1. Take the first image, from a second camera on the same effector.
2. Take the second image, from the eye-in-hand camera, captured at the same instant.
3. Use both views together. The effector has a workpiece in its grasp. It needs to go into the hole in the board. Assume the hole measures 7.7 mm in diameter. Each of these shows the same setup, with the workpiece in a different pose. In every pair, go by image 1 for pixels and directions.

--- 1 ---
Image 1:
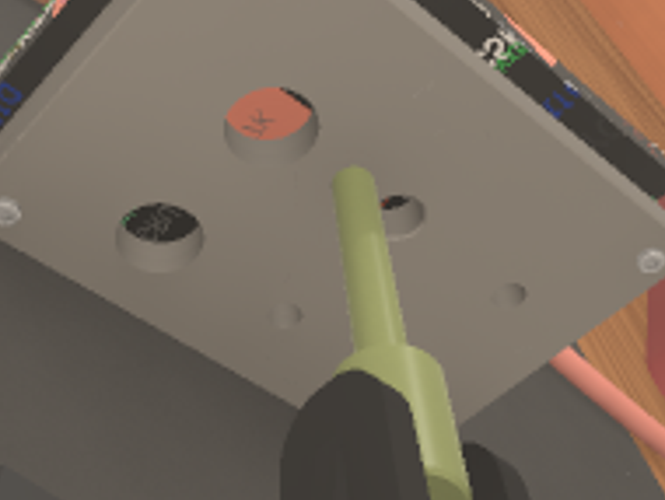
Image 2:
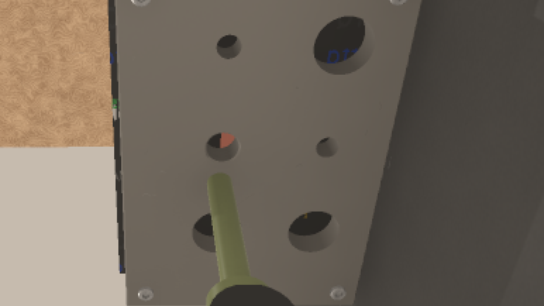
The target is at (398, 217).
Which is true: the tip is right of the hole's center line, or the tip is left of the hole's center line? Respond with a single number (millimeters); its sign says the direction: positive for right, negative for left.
-5.1
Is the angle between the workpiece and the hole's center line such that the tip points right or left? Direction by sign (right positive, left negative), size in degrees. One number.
2
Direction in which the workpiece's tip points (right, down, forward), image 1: [0.00, -0.56, 0.83]

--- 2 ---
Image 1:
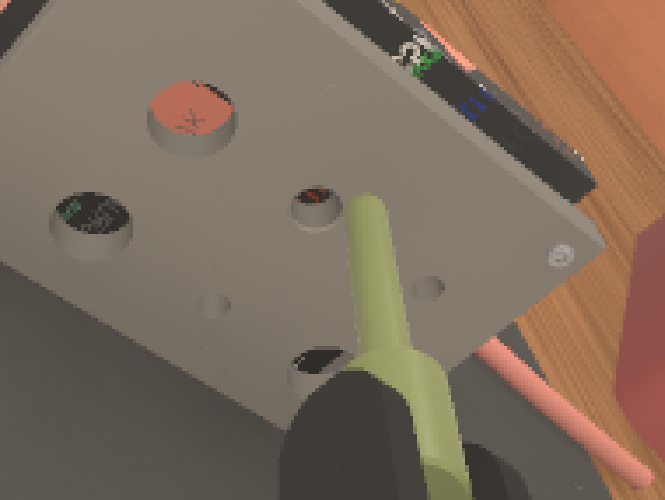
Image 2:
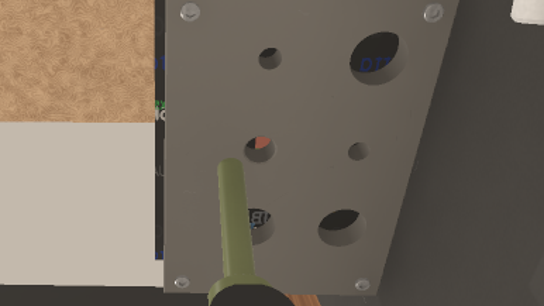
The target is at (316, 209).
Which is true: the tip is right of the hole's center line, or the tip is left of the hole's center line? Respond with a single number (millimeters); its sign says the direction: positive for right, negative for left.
7.0
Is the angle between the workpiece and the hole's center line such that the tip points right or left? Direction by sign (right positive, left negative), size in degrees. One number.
2
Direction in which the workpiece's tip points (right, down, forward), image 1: [0.03, -0.48, 0.88]

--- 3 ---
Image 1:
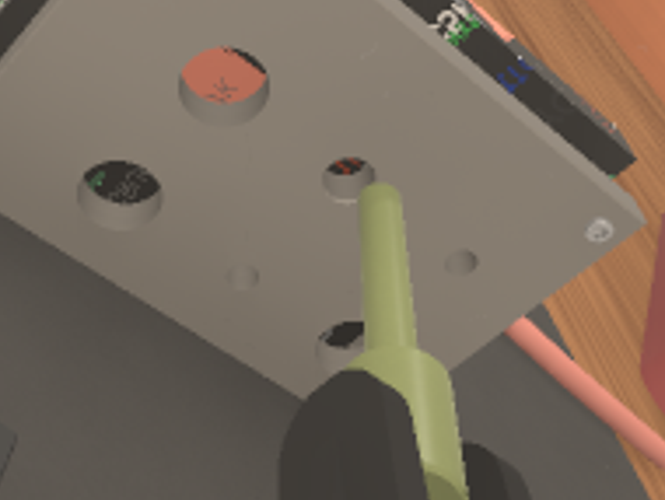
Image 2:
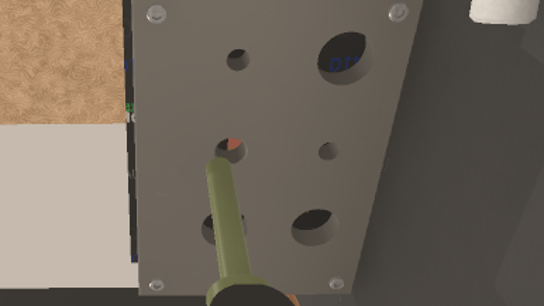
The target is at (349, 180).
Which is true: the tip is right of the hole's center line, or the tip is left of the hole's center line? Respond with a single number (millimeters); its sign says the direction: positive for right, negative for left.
3.8
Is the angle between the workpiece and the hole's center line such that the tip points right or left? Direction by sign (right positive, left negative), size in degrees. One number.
4
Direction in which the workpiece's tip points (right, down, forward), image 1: [0.07, -0.51, 0.85]
